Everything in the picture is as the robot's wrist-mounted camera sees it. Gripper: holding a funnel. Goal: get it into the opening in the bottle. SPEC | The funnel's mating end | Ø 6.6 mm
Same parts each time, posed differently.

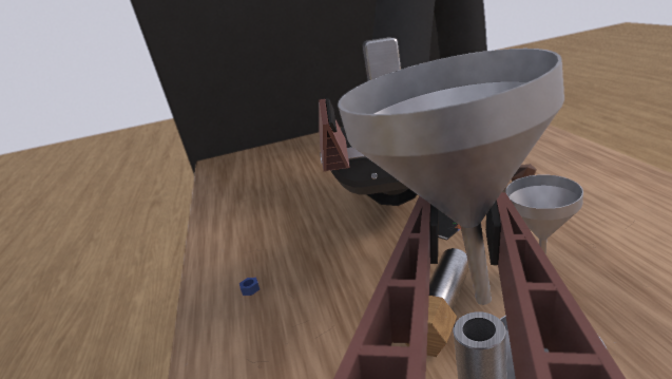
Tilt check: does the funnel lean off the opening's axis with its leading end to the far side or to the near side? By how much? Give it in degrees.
near side, 1°
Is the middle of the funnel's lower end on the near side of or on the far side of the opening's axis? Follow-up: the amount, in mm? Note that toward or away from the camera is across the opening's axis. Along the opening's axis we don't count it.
far side, 1.5 mm
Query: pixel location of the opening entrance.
[479, 329]
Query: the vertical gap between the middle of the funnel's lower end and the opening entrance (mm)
11.8 mm

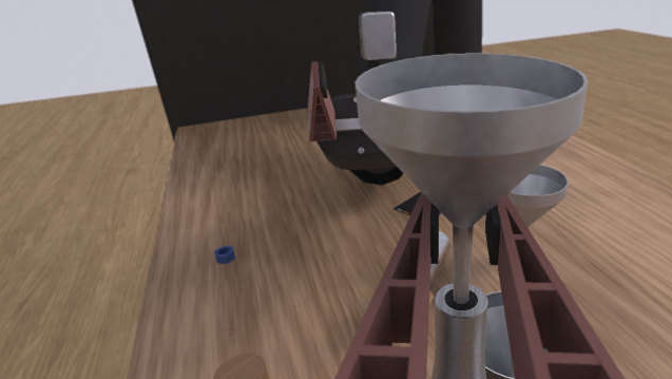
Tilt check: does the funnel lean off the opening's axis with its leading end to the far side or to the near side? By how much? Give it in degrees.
0°
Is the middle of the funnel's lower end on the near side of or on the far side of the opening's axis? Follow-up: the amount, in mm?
0.0 mm
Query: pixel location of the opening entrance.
[461, 298]
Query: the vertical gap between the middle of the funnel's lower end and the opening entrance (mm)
0.1 mm

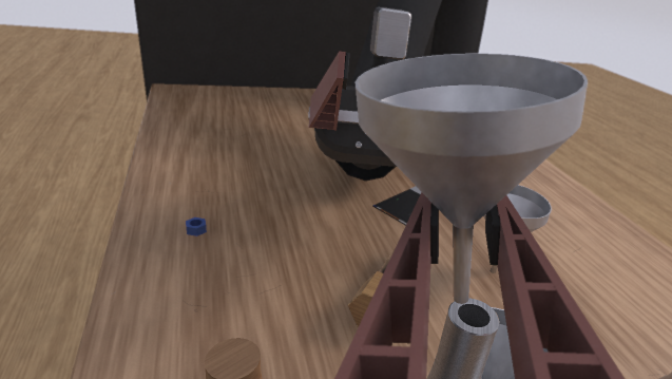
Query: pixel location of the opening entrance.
[473, 315]
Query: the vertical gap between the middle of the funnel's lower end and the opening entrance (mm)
6.4 mm

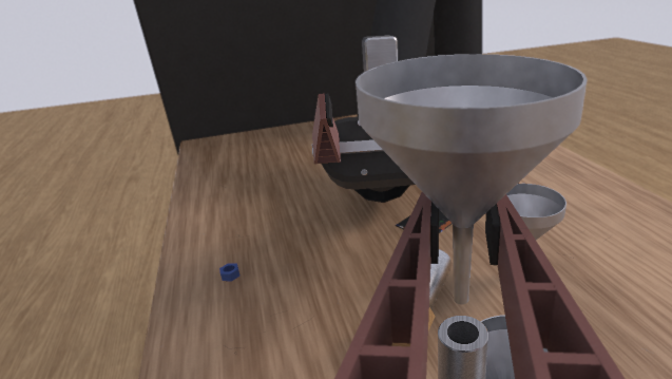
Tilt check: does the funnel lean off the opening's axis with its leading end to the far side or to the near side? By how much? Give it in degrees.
0°
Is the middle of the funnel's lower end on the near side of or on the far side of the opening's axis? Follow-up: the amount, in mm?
near side, 1.2 mm
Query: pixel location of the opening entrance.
[462, 332]
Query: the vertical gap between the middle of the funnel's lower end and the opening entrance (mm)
16.2 mm

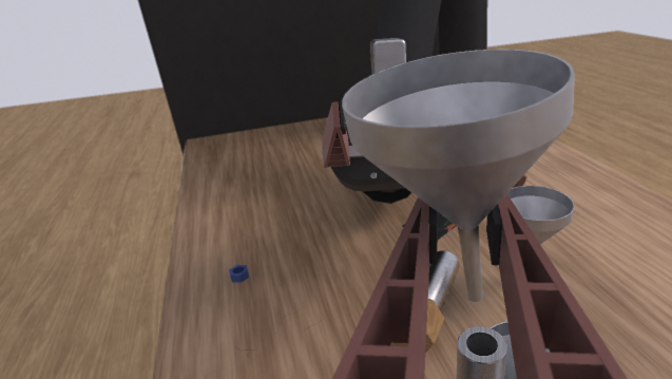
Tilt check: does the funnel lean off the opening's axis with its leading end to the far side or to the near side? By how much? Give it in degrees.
far side, 3°
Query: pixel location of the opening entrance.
[481, 343]
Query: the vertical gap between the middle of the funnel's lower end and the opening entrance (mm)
22.6 mm

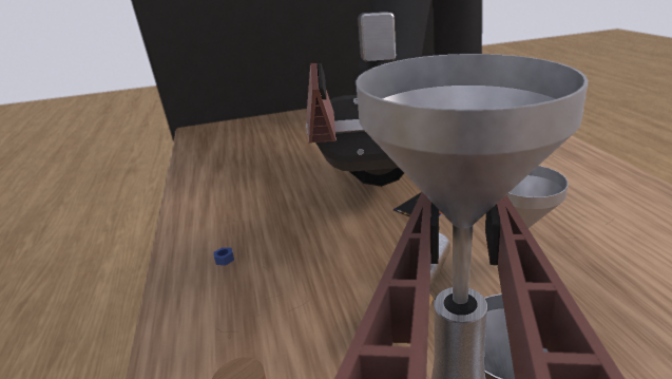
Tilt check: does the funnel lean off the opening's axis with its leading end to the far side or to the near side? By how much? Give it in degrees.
0°
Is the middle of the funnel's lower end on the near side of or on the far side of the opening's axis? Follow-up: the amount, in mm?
far side, 1.6 mm
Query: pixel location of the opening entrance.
[460, 303]
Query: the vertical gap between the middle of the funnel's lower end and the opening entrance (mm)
0.6 mm

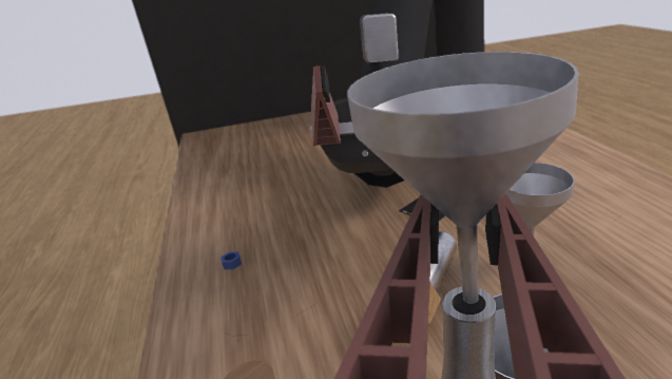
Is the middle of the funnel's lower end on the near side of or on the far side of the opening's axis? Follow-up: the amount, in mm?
far side, 1.8 mm
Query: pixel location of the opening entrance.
[468, 302]
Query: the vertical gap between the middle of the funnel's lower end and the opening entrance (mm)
0.3 mm
